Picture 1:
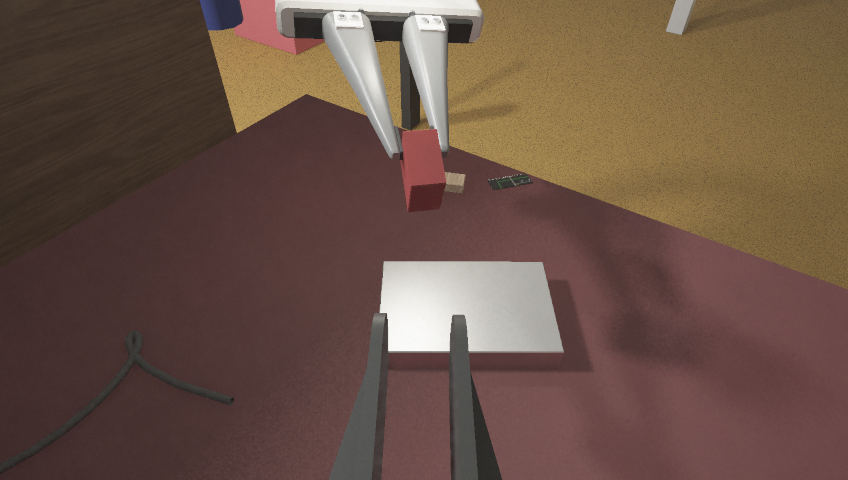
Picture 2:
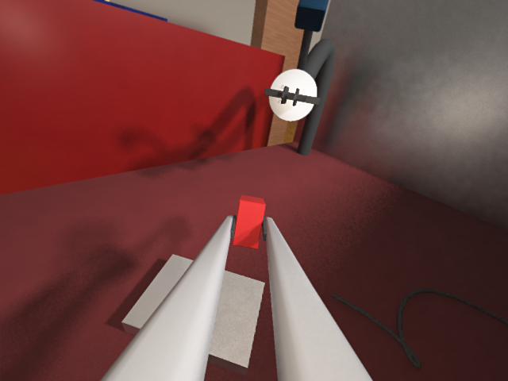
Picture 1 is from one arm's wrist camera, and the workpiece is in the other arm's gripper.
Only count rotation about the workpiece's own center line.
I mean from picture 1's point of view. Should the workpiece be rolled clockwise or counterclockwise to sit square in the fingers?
Clockwise
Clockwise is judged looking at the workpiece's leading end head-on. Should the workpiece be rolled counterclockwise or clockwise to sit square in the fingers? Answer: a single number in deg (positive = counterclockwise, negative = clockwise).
-6.8
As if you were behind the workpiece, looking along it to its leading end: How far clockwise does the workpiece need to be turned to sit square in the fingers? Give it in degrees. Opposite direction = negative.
-6.8
